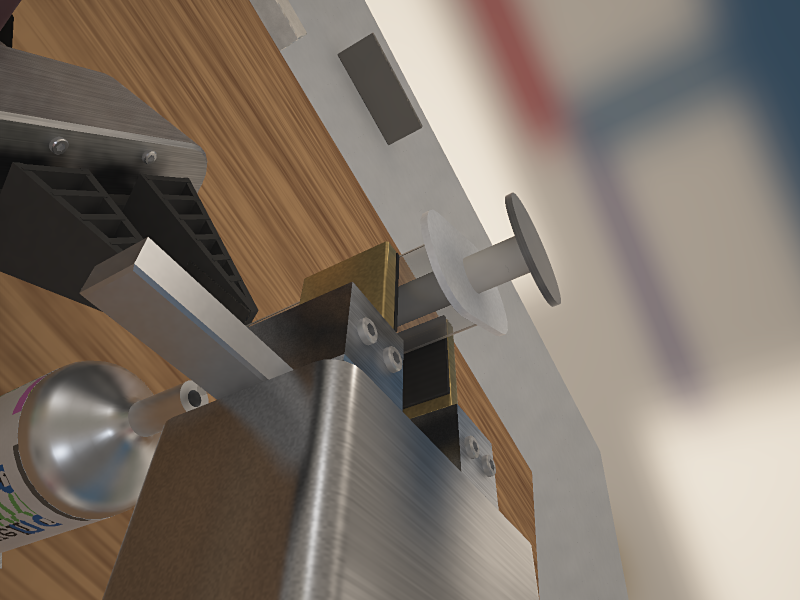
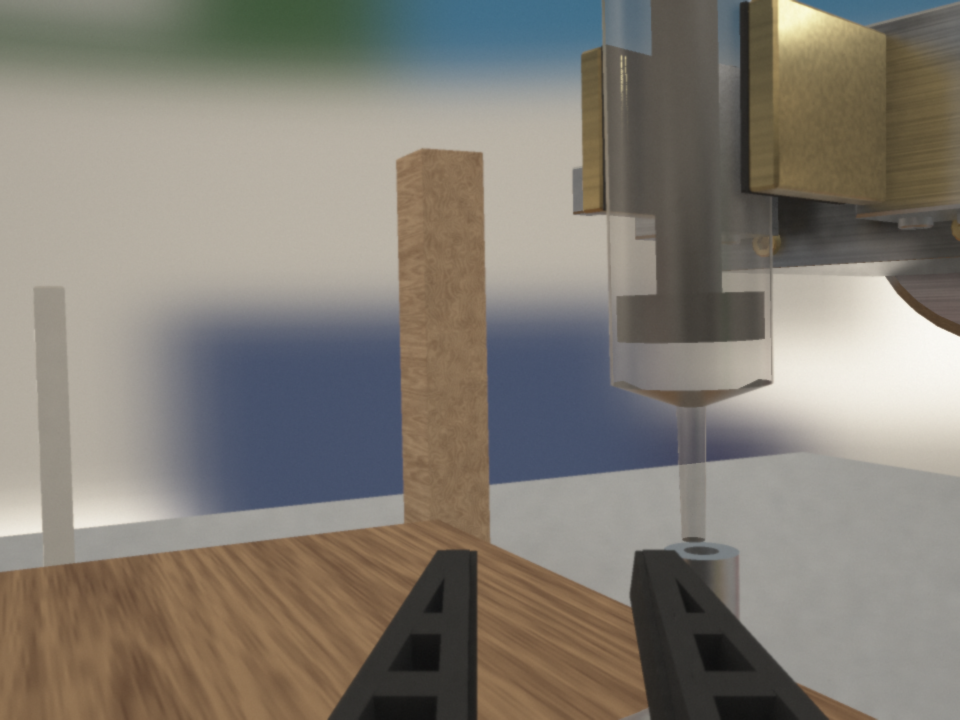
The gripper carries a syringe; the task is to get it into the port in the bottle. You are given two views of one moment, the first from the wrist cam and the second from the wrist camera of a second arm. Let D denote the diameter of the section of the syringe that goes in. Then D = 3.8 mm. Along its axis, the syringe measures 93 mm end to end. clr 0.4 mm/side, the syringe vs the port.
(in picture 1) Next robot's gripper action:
Move the syringe 1.5 mm down in the image and 1.3 mm toward the camera. Then guide it straight in.
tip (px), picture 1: (201, 389)
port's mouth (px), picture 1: (194, 398)
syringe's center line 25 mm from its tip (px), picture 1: (276, 358)
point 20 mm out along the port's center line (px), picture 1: (254, 374)
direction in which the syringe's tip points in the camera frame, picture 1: [-0.86, 0.37, 0.35]
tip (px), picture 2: (693, 539)
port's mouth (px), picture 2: (701, 550)
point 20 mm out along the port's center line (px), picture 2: (700, 402)
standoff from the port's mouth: 1.9 mm
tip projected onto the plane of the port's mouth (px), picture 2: (693, 553)
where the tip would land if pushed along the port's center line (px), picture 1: (195, 391)
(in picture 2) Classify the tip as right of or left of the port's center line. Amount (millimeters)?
1.0 mm left
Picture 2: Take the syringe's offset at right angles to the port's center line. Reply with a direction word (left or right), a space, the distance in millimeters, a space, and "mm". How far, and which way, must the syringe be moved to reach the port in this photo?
right 1.0 mm
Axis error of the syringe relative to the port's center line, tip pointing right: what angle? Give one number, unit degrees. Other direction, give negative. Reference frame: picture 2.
0.5
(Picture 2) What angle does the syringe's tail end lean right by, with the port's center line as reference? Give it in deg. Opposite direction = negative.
-0.5
